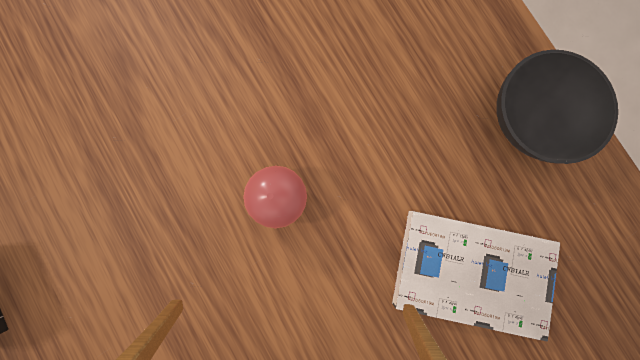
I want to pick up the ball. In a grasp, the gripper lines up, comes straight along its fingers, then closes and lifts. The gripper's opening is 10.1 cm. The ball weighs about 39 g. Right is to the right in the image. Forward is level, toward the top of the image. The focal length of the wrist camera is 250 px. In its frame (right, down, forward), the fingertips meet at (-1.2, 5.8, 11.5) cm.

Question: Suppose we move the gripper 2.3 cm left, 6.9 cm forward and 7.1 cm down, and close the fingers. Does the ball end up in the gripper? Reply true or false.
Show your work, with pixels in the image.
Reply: Open fingertips: (206, 172) and (338, 175)
Their height above the table: 3.8 cm
Way in: clear.
The fingers overlap it by 1.1 cm from their tips.
They meet a corner or a slope.
That's too steep for friction to hold.
Answer: false
